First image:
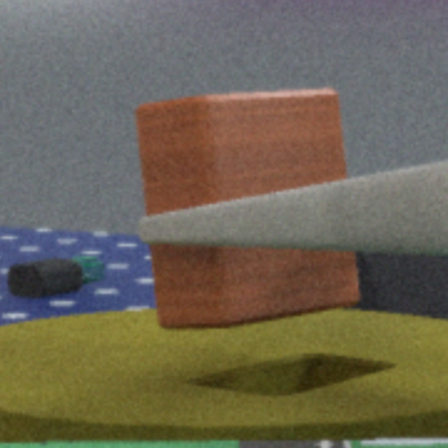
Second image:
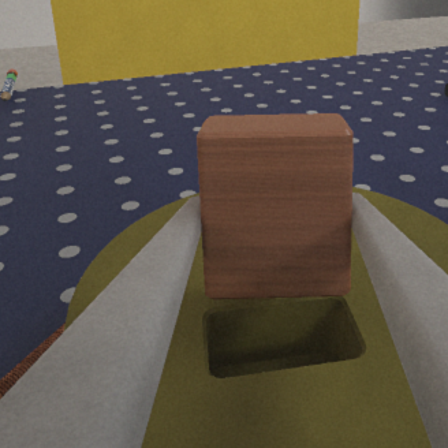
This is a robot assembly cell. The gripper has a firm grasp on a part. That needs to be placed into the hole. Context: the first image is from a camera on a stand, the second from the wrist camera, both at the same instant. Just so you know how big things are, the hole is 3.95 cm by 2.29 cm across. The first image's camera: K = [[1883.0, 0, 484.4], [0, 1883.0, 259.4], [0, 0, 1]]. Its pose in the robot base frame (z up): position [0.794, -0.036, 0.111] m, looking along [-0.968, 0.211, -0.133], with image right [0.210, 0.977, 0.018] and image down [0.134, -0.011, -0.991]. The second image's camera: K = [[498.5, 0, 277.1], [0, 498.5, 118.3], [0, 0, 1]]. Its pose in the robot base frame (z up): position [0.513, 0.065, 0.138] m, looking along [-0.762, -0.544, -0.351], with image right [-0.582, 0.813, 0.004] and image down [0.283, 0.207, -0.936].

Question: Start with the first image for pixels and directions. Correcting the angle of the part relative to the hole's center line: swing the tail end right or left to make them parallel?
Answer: Right

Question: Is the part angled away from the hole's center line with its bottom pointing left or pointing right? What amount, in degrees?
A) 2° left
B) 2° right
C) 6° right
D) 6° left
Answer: C

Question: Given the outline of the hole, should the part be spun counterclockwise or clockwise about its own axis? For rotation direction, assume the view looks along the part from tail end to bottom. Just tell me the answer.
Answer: Counterclockwise

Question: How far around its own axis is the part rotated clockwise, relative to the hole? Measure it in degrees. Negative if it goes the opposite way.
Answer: 9

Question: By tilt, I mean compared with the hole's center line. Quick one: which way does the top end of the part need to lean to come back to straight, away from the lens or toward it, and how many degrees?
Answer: Toward the lens, 5°

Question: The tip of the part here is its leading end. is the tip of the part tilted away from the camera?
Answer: no

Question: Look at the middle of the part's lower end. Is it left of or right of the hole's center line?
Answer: Left

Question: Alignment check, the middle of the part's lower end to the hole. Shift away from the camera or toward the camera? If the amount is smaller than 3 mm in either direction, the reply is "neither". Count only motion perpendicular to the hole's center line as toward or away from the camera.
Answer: Toward

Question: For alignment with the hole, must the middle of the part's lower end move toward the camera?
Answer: Yes
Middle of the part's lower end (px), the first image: (261, 317)
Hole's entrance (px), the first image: (294, 373)
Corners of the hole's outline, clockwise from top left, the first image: (184, 382), (308, 352), (398, 364), (278, 396)
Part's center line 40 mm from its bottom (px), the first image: (240, 118)
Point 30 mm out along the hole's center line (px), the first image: (295, 223)
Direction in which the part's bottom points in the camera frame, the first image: [0.10, 0.99, 0.05]
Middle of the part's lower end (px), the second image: (277, 278)
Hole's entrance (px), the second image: (281, 331)
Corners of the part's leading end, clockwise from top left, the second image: (216, 262), (336, 260), (346, 296), (208, 299)
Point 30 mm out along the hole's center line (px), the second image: (282, 235)
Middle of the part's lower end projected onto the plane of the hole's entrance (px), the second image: (277, 308)
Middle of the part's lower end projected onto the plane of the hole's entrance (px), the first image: (261, 367)
